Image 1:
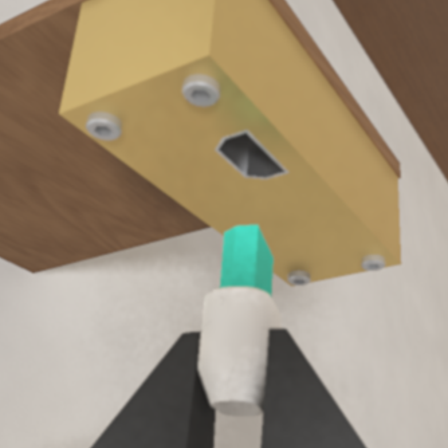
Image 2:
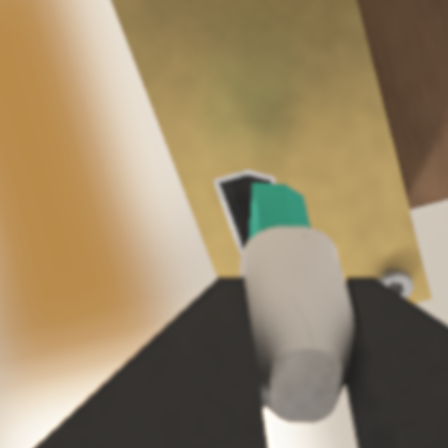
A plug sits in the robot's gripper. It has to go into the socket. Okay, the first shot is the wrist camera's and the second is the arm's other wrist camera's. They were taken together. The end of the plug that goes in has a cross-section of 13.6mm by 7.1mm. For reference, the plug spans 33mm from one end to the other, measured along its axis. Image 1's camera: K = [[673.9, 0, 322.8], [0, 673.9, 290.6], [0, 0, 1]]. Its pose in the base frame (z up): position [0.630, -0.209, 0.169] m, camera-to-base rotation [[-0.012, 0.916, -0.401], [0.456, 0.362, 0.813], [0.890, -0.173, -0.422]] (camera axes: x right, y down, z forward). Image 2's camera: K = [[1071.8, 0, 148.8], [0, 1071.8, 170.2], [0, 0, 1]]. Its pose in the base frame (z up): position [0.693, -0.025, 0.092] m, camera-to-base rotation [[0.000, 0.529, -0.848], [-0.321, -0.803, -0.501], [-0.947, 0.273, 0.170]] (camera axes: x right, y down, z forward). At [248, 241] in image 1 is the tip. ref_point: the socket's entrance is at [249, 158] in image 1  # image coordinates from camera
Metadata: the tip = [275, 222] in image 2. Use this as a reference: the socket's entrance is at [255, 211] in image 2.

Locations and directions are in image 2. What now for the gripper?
Twist the plug 19° anticlockwise, as seen from its back end. Shift the plug 2.8 mm to the left and 7.3 mm away from the viewer. Then slide it straight in.
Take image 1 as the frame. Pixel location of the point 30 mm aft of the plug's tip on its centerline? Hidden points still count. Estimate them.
[238, 391]
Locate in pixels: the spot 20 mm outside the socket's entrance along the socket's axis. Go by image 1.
[243, 250]
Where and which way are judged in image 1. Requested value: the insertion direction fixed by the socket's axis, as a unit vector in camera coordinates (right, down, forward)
[0.01, -0.92, 0.40]
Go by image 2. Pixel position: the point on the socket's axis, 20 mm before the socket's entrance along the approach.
[267, 291]
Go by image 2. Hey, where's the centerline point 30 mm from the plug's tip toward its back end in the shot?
[301, 368]
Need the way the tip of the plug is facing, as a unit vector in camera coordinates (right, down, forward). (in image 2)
[0.00, -0.53, 0.85]
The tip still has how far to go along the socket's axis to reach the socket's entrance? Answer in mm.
14.1 mm
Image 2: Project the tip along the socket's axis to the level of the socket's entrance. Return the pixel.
[266, 169]
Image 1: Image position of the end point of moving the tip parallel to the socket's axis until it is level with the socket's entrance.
[252, 180]
